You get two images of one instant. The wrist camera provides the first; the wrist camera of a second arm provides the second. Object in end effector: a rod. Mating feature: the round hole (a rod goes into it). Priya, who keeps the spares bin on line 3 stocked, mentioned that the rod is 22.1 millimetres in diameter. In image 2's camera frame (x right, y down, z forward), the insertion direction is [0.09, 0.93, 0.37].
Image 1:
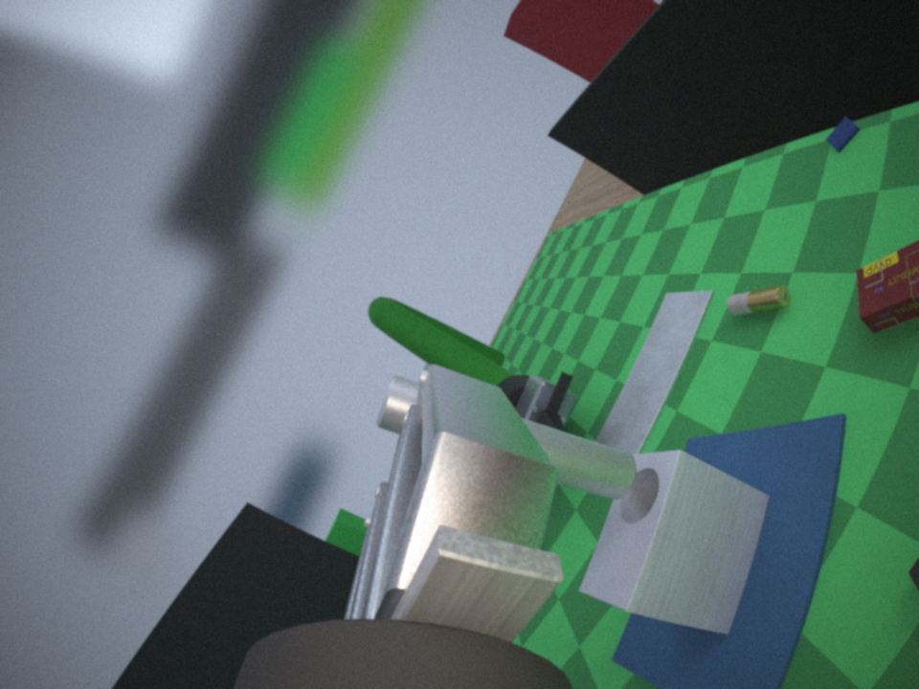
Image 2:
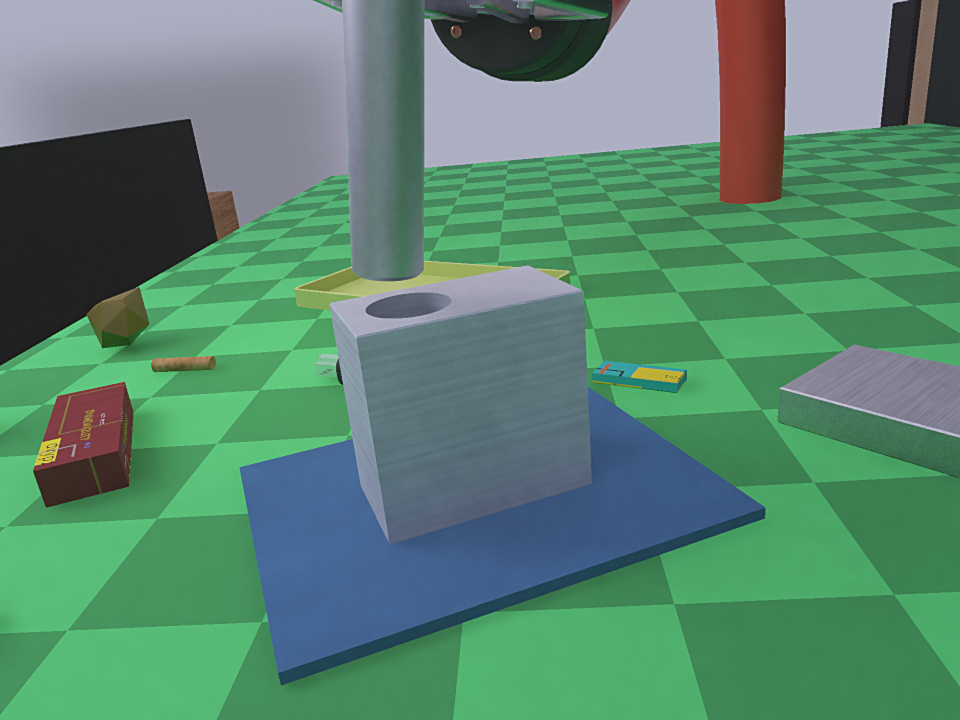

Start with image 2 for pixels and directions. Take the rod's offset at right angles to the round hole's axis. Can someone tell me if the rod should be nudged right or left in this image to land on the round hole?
It should be nudged right.
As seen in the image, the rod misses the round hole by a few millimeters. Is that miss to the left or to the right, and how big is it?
To the left, 4.9 mm
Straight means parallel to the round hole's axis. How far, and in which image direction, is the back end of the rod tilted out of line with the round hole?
6.9° to the right
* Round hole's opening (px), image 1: (639, 495)
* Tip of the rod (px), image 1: (624, 476)
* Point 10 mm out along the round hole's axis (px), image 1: (622, 488)
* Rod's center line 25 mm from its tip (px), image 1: (577, 463)
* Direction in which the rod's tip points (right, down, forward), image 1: [0.93, 0.34, 0.12]
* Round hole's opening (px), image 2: (408, 304)
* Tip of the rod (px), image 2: (388, 273)
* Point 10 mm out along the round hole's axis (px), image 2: (404, 273)
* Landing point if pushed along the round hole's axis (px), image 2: (392, 308)
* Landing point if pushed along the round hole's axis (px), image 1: (642, 484)
